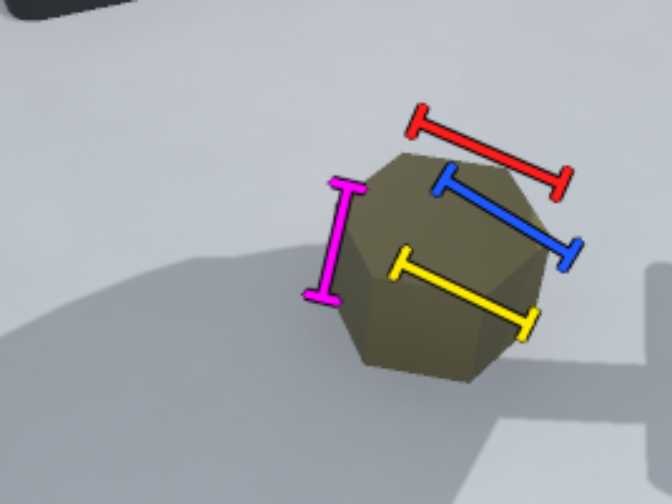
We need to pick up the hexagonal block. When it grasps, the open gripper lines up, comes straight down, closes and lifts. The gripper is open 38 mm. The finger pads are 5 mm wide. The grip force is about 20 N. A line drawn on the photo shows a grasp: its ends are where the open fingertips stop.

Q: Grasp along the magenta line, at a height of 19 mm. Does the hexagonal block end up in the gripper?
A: No.
